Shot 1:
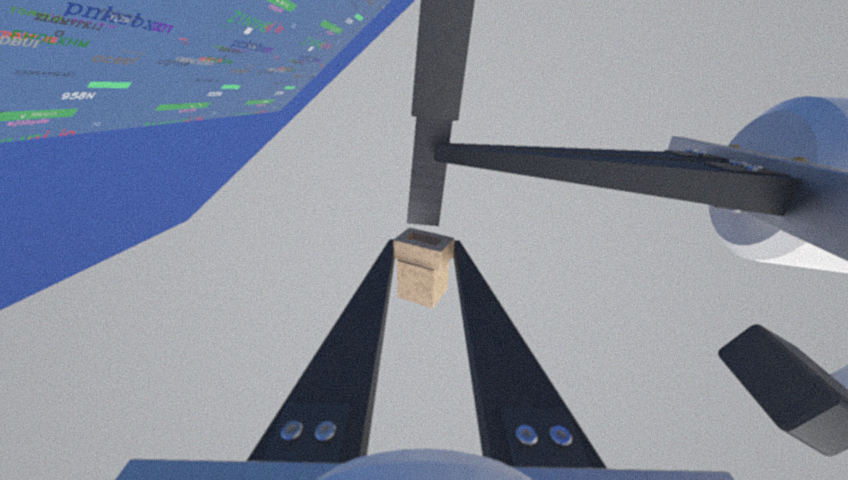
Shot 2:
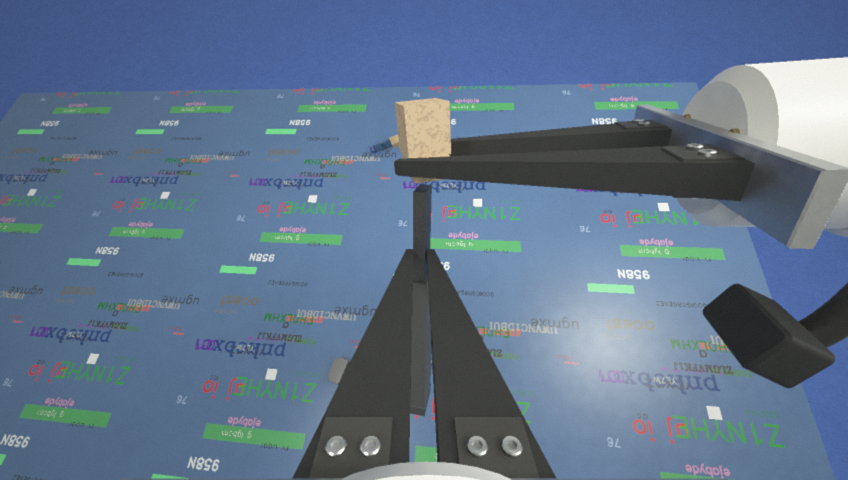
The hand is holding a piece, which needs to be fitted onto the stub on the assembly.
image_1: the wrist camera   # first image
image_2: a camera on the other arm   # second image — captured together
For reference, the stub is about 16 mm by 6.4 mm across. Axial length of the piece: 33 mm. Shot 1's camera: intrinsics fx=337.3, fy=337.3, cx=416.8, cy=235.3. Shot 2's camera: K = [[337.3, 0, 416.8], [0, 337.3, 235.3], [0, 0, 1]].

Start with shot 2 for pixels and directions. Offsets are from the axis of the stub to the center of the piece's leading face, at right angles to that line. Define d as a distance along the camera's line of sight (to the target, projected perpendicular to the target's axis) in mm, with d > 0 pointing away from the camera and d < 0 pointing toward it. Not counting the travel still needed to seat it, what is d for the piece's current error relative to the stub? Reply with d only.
-2
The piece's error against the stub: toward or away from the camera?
Toward
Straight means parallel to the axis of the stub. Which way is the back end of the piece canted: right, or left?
It's canted left.
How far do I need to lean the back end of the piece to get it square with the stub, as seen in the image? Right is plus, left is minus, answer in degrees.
5°
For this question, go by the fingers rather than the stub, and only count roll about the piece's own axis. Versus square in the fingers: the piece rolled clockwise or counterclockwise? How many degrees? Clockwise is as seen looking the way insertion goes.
counterclockwise, 27°
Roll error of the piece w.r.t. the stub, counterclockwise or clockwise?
counterclockwise
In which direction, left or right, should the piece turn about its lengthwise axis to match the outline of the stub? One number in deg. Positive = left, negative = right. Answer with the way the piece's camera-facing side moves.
27
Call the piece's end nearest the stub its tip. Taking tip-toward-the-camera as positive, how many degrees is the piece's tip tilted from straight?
-4 degrees
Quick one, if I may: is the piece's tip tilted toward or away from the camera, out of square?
Away
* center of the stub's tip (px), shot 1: (422, 222)
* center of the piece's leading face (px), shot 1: (424, 238)
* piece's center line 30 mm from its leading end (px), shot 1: (423, 288)
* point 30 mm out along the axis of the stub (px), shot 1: (416, 275)
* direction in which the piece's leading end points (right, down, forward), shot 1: [0.01, -0.89, -0.45]
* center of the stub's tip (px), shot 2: (422, 188)
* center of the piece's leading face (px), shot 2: (425, 173)
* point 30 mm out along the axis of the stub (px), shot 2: (423, 125)
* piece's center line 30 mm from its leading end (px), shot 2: (421, 108)
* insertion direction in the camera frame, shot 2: [-0.01, 0.92, 0.39]
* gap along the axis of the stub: 8 mm
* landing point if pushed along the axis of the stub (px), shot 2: (425, 189)
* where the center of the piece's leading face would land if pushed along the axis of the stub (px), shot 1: (425, 224)
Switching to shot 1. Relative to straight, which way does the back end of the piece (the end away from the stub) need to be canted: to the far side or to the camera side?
Camera side
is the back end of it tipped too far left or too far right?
right
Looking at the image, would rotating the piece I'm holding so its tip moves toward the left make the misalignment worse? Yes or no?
Yes
